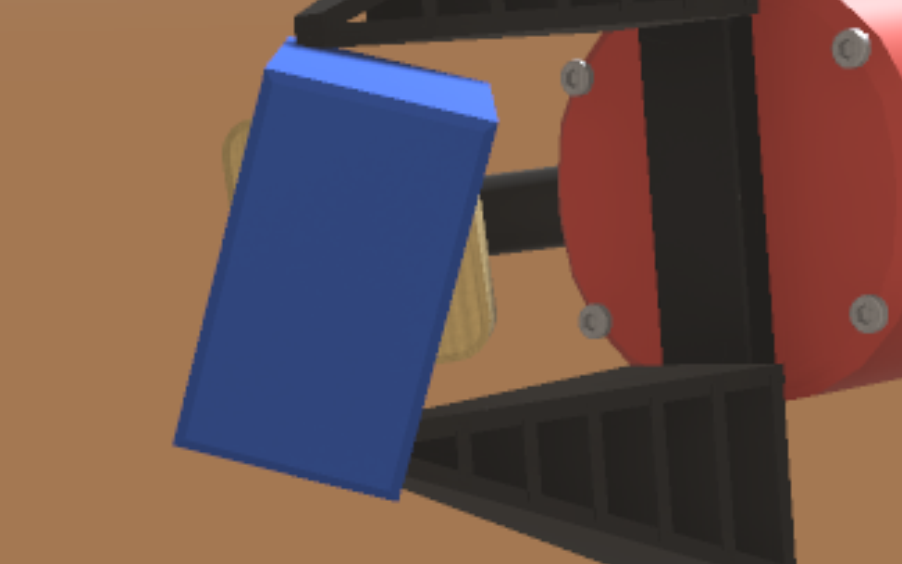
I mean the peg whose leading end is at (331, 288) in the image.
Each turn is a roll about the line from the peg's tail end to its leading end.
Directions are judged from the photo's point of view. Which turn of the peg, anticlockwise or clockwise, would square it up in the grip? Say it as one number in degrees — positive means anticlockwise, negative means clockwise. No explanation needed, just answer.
+19
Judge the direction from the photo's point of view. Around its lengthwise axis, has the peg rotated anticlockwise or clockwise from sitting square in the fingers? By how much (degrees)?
19° clockwise
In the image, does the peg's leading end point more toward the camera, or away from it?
toward
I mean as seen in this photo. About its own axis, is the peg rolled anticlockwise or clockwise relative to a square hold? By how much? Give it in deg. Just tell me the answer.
19° clockwise
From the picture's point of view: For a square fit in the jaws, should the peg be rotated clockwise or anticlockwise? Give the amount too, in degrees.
19° anticlockwise
